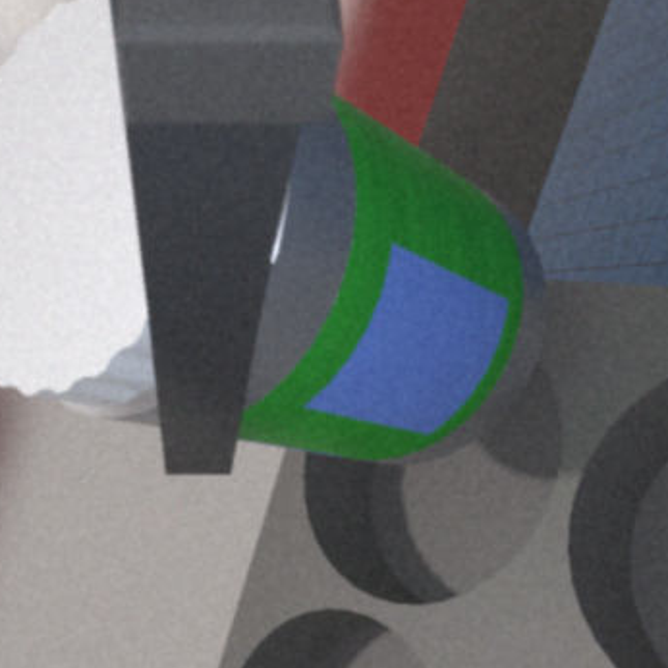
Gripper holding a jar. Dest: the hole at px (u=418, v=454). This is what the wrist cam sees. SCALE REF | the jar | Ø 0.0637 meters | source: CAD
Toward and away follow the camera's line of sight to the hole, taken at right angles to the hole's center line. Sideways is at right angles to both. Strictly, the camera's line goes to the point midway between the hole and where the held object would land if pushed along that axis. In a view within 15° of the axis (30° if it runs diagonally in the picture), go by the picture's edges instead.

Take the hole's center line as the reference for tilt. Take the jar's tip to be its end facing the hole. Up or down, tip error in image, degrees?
Up 5°
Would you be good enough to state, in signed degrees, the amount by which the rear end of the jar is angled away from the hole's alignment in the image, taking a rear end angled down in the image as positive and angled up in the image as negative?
+5°
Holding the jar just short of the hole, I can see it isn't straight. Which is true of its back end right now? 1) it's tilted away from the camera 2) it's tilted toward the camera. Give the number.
2
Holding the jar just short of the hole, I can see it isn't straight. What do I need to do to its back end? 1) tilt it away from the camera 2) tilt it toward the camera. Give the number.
1
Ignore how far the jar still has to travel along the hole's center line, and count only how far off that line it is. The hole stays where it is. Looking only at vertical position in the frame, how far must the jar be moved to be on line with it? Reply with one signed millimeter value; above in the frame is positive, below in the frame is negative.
-26 mm
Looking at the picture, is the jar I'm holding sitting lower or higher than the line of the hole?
higher
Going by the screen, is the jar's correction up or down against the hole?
The correction is down on the screen.
